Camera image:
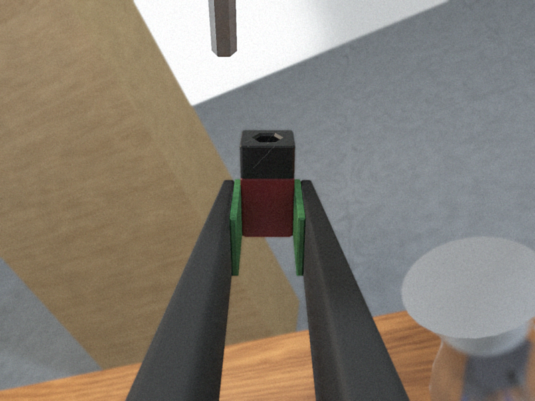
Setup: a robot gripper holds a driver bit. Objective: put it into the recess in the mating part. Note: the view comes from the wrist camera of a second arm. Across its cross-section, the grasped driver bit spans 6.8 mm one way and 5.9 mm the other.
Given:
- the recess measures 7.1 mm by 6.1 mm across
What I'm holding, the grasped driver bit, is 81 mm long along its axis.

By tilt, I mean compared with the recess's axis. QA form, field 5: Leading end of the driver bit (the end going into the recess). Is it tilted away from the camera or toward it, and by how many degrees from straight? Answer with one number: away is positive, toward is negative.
20°

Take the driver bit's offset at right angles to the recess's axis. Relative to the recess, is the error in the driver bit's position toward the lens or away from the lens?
Away from the lens

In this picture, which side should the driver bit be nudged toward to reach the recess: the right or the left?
It should be nudged toward the right.

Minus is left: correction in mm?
11 mm
